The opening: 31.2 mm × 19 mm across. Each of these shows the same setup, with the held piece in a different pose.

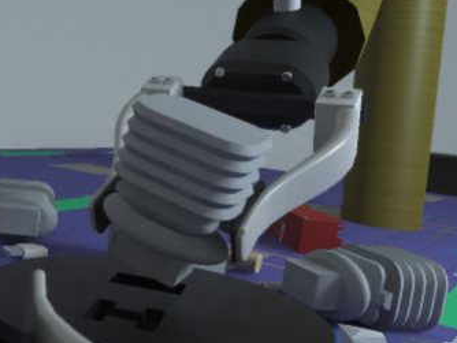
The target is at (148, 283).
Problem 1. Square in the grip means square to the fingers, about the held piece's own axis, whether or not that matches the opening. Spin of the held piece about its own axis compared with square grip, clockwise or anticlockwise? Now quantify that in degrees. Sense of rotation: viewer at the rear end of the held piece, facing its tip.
1° clockwise
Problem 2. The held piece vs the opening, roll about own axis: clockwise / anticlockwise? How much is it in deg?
14° clockwise
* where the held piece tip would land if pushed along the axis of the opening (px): (148, 283)
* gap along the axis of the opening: 8 mm

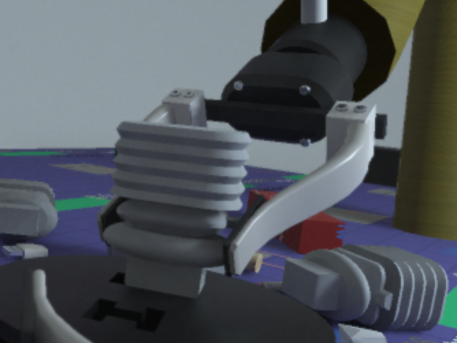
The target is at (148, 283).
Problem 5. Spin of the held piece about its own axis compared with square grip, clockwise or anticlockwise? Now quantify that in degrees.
18° anticlockwise
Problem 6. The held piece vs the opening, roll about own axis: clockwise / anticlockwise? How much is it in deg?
1° clockwise
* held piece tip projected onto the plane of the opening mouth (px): (164, 287)
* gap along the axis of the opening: 0 mm

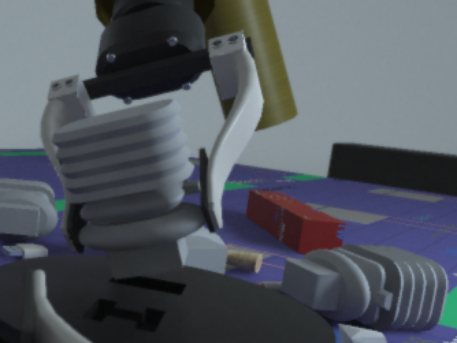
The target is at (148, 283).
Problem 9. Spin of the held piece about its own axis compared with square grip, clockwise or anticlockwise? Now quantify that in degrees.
0°
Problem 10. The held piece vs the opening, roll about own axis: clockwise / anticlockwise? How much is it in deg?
0°
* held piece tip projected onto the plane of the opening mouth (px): (149, 280)
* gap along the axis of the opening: 6 mm

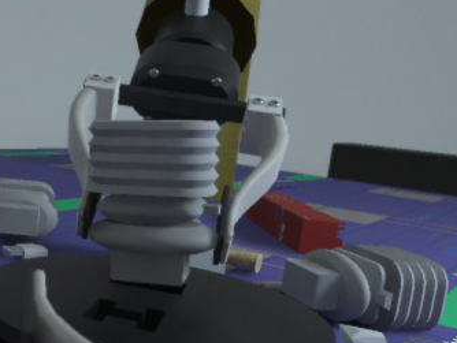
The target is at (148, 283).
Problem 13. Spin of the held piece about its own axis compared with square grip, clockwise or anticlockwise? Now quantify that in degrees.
8° clockwise
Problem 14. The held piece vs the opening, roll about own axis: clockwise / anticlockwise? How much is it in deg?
1° clockwise
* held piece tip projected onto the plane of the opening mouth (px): (149, 281)
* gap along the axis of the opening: 2 mm

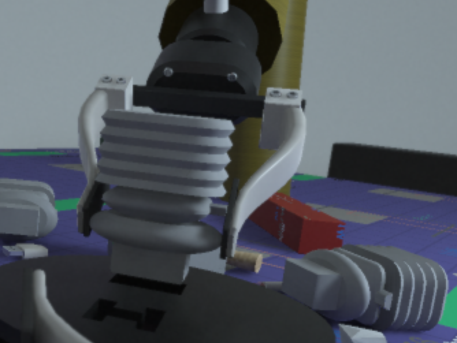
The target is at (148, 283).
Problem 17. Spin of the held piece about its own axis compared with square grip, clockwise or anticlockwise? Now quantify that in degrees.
0°
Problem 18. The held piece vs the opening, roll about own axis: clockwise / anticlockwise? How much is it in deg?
0°
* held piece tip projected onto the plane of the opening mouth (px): (148, 283)
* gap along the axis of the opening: 4 mm

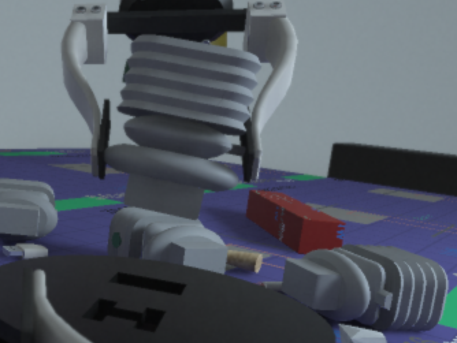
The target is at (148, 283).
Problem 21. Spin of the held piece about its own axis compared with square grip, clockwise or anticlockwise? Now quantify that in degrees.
1° anticlockwise
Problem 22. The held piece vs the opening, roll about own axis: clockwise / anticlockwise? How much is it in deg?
9° anticlockwise
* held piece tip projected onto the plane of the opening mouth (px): (150, 285)
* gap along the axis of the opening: 32 mm

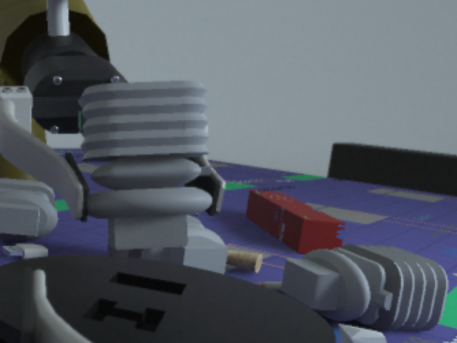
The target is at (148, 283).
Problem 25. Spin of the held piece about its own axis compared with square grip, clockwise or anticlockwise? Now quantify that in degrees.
8° clockwise
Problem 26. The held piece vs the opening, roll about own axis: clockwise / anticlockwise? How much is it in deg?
21° anticlockwise
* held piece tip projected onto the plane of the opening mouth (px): (143, 281)
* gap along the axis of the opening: 16 mm

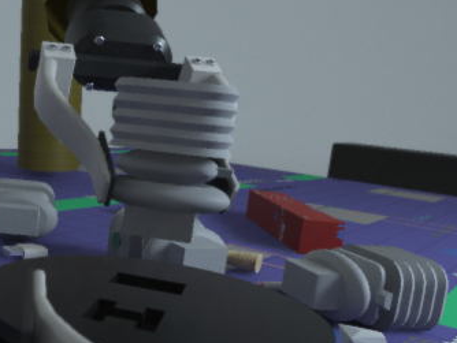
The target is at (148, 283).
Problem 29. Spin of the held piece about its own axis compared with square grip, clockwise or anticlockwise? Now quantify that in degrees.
26° clockwise
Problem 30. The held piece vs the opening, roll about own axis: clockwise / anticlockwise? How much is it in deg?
2° anticlockwise
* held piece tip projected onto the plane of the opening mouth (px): (153, 273)
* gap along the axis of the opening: 18 mm
